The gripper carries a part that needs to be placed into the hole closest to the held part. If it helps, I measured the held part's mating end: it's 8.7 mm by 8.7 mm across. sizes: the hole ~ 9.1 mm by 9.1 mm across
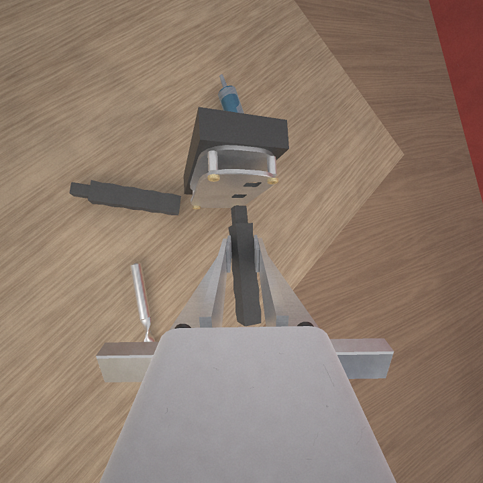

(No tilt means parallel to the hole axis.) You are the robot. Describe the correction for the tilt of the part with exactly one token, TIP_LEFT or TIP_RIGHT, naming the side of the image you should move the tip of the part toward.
TIP_RIGHT
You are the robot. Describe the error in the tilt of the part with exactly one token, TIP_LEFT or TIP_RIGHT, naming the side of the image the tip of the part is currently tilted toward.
TIP_LEFT
